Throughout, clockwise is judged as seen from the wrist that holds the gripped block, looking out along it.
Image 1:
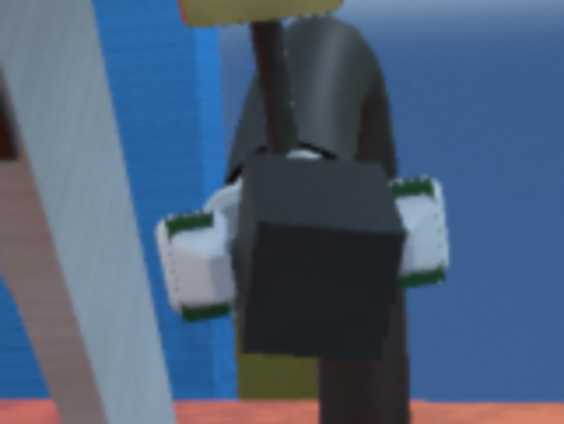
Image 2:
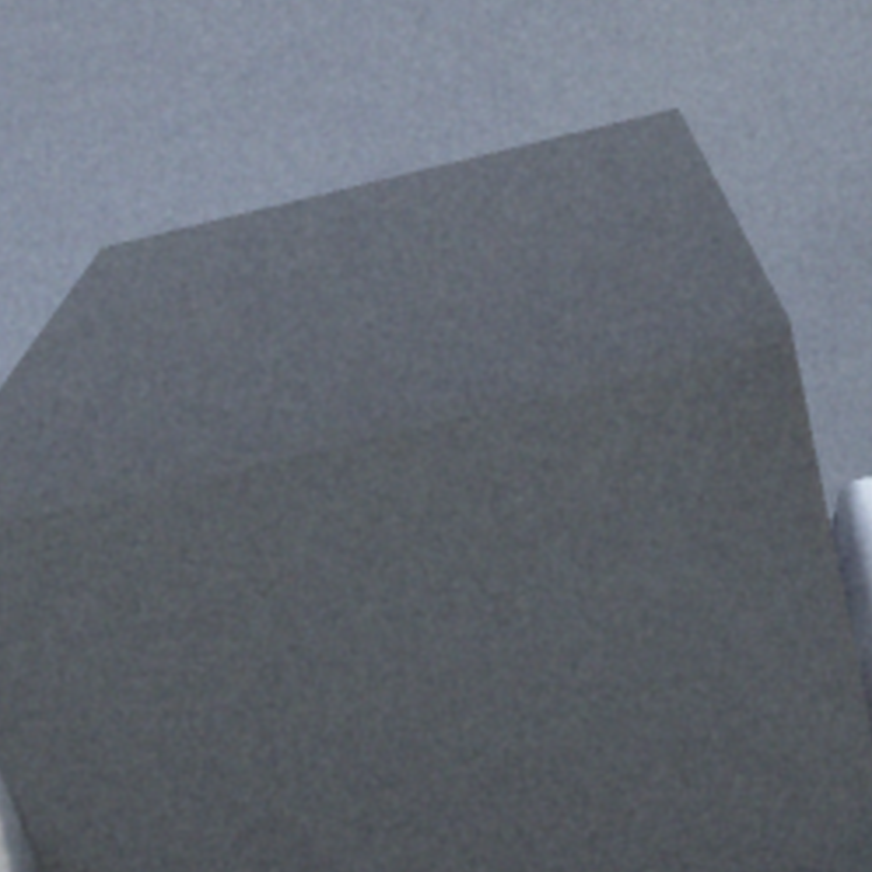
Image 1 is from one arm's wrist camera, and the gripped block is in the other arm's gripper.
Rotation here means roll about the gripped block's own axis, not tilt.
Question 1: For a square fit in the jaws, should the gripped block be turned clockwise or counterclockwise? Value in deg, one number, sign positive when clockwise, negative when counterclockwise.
15

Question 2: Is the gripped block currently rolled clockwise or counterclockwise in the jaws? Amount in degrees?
15° counterclockwise

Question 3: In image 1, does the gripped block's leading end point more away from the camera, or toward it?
Toward
